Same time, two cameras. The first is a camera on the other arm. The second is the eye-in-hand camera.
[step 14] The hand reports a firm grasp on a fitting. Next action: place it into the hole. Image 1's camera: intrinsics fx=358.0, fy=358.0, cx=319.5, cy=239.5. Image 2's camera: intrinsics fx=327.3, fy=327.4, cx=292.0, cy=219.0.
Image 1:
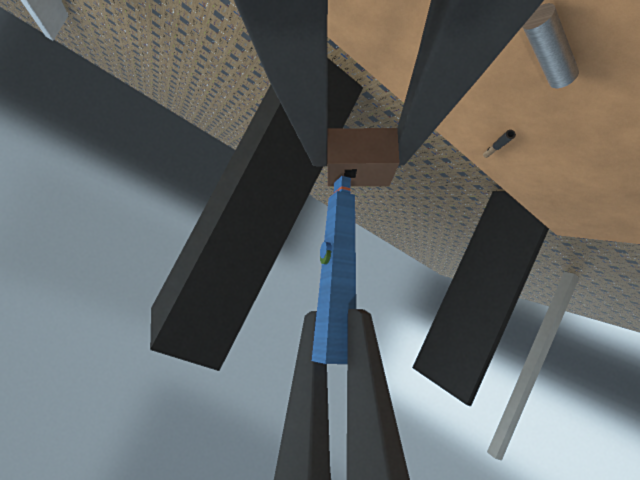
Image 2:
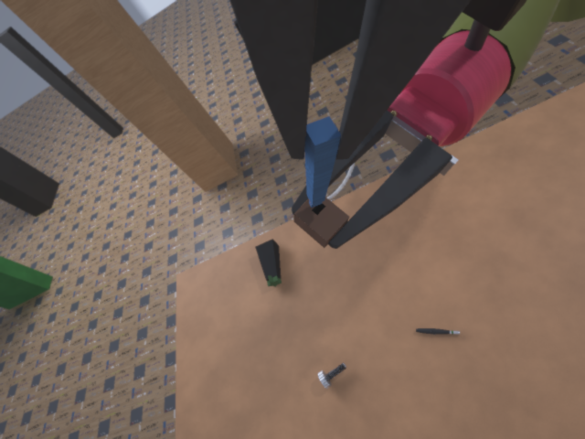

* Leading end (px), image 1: x=342, y=180
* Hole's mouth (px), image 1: x=350, y=173
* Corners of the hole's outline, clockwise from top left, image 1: x=344, y=169, x=357, y=169, x=355, y=178, x=343, y=178
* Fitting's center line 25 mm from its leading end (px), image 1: x=339, y=236
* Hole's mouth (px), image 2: x=318, y=208
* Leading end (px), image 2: x=315, y=203
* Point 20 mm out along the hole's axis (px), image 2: x=321, y=195
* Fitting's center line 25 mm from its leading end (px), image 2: x=317, y=184
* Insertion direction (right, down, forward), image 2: [-0.01, 0.35, 0.94]
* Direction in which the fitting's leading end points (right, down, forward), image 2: [0.02, 0.41, 0.91]
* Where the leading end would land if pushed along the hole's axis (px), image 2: x=314, y=205
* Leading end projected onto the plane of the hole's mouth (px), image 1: x=342, y=173
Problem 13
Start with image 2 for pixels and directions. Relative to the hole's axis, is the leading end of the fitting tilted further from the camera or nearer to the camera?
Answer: Nearer
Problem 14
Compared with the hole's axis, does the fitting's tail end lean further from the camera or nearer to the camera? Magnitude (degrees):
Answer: Further, 3 deg
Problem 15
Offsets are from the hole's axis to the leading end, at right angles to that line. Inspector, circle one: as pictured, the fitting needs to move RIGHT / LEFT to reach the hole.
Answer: Right
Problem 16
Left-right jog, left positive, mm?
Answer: -2.9 mm
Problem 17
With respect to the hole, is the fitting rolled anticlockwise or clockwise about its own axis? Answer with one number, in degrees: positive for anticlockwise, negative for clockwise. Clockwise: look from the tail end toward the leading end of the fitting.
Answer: -23
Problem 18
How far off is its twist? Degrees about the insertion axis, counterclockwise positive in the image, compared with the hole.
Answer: -23
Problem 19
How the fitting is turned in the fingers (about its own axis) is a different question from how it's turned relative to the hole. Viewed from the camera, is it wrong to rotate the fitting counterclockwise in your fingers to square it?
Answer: Yes
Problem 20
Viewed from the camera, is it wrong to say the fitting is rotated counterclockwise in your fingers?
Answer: No
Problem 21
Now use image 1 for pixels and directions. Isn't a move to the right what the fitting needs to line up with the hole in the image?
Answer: Yes
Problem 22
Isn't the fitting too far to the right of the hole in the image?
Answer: No
